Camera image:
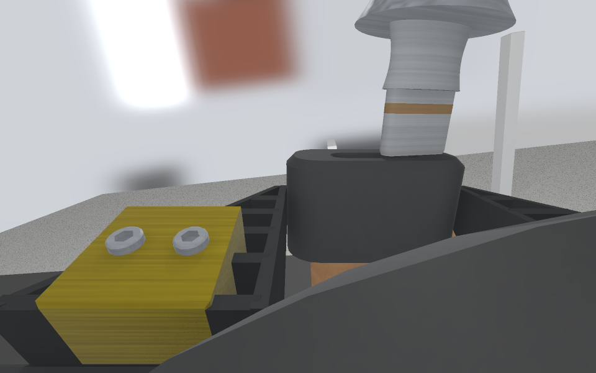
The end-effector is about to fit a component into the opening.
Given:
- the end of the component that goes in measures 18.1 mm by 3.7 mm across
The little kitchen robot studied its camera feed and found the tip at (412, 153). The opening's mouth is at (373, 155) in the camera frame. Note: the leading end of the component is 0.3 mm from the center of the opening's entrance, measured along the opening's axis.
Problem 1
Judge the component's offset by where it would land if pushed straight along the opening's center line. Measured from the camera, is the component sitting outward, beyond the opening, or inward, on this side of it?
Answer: Outward
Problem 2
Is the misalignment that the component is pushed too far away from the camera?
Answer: Yes
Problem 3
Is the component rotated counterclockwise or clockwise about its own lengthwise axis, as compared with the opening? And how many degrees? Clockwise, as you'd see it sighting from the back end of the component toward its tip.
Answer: 17° counterclockwise
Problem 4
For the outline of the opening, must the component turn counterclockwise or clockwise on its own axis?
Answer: Clockwise
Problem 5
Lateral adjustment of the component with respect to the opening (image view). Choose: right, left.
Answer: Left
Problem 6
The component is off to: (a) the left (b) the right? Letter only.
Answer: b
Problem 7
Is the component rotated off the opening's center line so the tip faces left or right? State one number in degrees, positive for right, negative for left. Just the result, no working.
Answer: -1
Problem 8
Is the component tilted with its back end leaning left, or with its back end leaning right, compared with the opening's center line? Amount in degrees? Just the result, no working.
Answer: 1° right
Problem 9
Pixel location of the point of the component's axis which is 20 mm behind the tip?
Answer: (425, 65)
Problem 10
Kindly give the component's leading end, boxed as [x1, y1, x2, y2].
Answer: [378, 151, 444, 156]
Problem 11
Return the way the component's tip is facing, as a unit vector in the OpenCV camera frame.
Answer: [-0.02, 0.95, 0.30]
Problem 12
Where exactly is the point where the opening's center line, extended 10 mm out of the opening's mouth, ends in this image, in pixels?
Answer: (377, 113)
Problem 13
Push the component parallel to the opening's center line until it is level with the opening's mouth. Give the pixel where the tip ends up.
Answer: (412, 155)
